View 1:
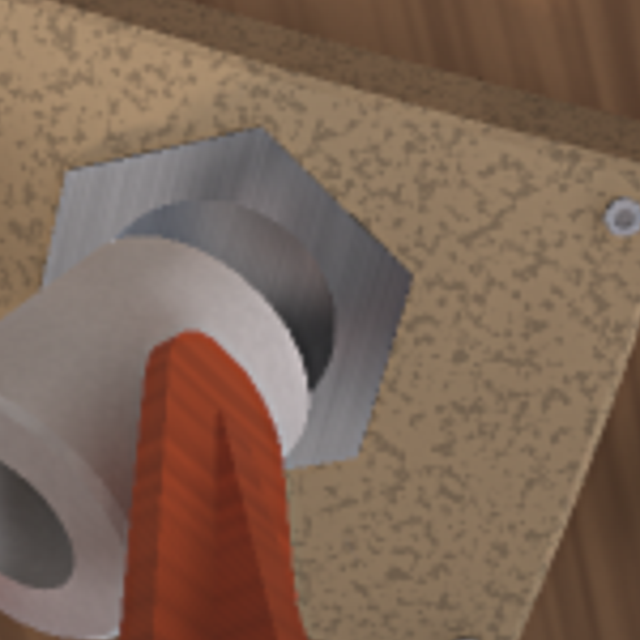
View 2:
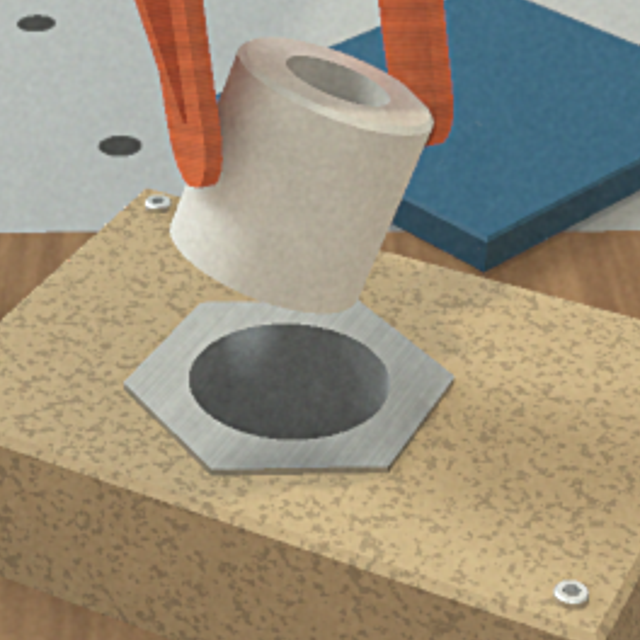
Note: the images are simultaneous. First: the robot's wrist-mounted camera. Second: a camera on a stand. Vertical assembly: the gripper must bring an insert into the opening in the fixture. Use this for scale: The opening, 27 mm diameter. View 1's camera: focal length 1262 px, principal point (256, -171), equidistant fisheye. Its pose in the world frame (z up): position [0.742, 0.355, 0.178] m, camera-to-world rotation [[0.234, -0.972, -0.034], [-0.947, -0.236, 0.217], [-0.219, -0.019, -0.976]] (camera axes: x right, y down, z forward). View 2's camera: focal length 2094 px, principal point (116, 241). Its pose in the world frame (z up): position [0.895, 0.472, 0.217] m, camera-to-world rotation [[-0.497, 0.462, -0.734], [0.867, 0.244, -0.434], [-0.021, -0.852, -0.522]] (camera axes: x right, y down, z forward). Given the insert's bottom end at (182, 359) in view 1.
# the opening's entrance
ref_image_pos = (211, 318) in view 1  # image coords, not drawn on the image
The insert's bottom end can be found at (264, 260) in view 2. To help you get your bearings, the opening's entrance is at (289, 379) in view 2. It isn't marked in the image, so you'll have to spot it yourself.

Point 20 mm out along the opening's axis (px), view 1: (156, 391)
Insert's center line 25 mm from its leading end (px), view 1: (8, 516)
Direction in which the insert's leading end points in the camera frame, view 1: [0.49, -0.19, 0.85]
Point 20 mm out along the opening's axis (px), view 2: (292, 252)
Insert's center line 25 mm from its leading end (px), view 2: (335, 86)
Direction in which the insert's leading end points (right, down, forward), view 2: [-0.32, 0.86, 0.39]
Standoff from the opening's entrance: 20.8 mm
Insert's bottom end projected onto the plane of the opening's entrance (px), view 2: (262, 393)
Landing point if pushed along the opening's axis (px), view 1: (236, 286)
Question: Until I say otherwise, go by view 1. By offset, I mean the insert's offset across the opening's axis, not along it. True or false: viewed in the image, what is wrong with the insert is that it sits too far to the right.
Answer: True
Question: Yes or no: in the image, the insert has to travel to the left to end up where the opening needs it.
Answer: Yes
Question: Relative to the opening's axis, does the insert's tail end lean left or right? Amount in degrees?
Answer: Left, 17°
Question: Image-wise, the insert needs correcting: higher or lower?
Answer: Lower
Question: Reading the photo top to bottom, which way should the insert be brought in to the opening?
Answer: Toward the bottom
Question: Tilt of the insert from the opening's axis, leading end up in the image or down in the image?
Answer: Up
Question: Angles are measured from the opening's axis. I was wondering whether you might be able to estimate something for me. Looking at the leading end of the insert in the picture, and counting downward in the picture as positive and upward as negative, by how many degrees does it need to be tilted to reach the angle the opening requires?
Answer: +12°
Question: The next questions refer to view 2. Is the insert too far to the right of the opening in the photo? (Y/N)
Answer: N
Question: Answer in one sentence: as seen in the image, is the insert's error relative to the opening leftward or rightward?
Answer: Its error is leftward.
